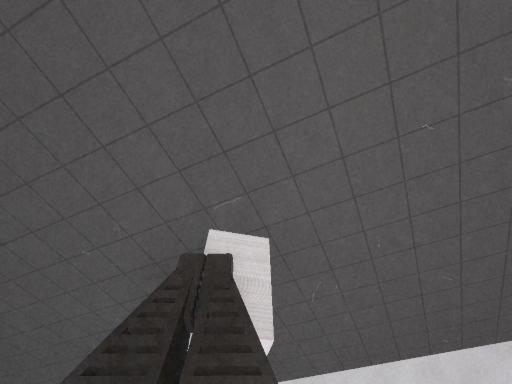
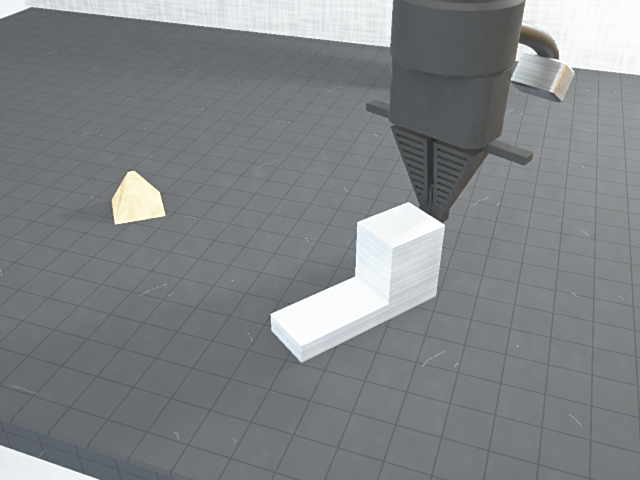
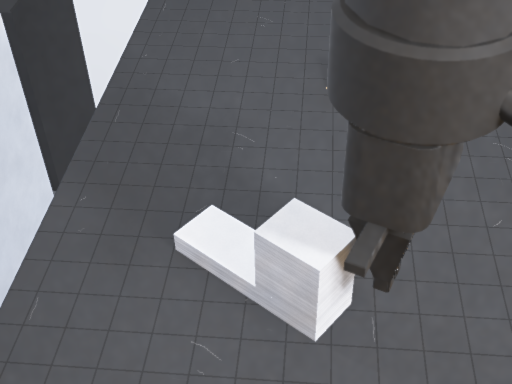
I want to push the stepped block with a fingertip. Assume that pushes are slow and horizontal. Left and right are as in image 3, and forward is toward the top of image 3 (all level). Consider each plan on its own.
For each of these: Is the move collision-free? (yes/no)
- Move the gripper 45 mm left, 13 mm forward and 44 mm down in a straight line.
no
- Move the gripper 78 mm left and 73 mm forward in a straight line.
no
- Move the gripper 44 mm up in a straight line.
yes
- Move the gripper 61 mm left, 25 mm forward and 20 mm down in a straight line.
no
